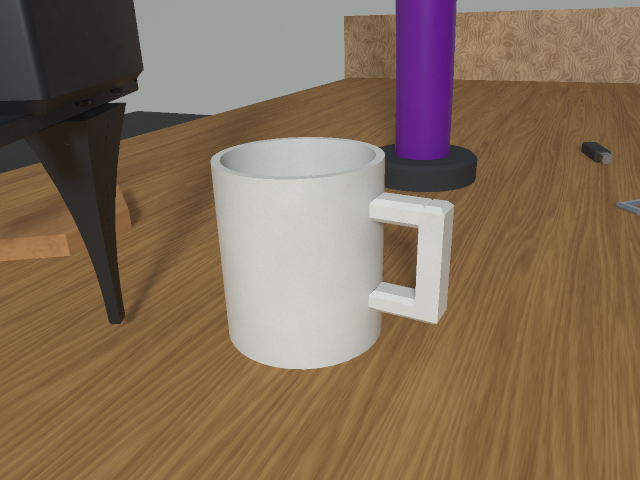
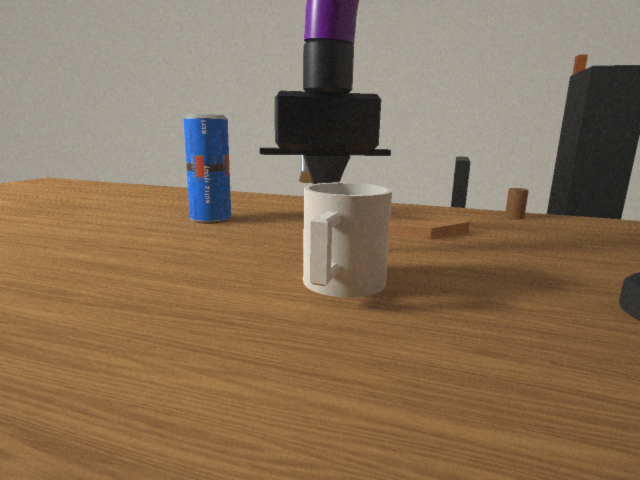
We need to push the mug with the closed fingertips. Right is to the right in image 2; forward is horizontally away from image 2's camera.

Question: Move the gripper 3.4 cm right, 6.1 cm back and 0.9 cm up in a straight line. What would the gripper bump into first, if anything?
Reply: The mug
